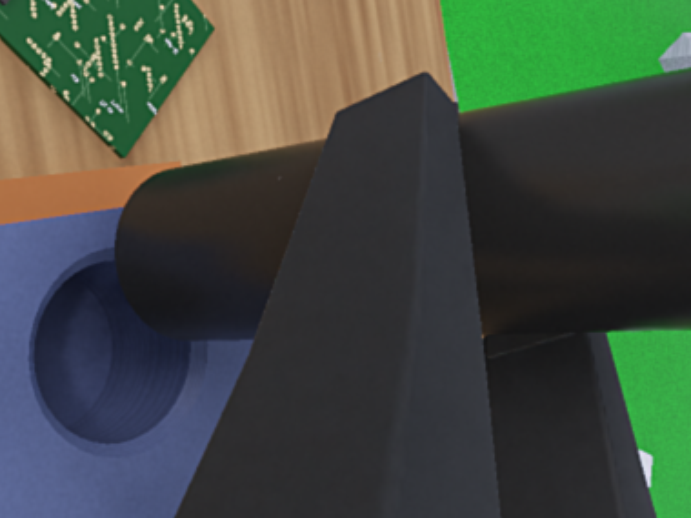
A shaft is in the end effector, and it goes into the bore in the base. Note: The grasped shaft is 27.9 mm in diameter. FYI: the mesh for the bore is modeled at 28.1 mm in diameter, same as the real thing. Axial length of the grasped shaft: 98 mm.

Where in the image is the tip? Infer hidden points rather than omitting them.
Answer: (182, 254)

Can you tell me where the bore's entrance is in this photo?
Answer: (126, 351)

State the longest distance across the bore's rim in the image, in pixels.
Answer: 185 px

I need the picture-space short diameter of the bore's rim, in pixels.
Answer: 156 px

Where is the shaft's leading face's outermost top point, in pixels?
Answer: (179, 181)

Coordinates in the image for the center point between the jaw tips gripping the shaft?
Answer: (472, 188)

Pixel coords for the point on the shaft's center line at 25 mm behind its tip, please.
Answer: (292, 242)

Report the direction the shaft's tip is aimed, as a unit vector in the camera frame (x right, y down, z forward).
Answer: [-0.80, 0.08, 0.60]

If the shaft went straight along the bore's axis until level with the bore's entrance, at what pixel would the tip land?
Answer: (175, 255)

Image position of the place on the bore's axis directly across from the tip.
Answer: (132, 351)

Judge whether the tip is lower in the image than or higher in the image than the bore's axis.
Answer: higher

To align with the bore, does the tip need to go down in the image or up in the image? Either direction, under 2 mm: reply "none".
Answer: down

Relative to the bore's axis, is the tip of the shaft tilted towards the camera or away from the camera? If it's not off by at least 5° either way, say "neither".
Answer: neither

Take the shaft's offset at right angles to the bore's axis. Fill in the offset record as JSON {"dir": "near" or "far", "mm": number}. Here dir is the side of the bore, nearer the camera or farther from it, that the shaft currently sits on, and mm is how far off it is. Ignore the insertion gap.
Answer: {"dir": "far", "mm": 10}

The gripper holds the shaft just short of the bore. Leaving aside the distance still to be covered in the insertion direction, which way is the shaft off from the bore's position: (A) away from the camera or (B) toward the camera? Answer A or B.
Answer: A
